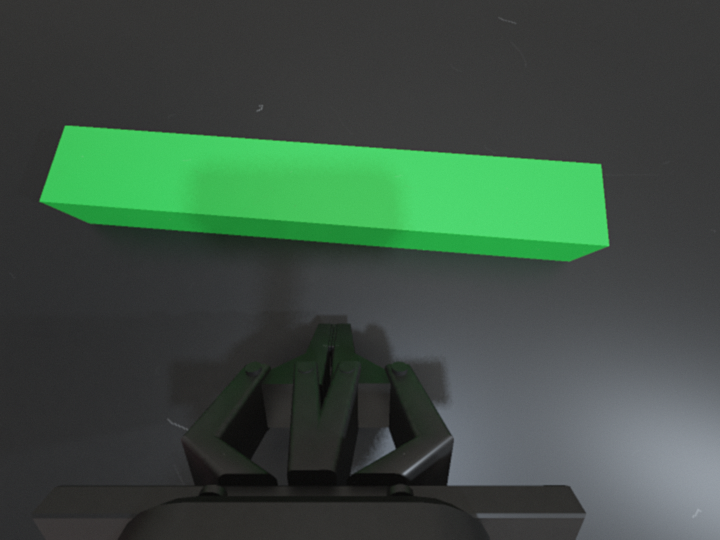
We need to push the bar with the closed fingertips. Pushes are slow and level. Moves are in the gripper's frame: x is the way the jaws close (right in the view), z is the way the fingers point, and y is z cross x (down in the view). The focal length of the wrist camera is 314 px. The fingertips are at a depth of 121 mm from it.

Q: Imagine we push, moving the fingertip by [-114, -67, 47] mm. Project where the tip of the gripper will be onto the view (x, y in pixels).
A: [81, 153]

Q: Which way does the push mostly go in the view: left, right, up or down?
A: left

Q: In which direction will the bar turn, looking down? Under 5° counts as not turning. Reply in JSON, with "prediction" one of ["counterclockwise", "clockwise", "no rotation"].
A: {"prediction": "clockwise"}

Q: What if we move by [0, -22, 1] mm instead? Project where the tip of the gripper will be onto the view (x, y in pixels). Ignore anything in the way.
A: [333, 289]
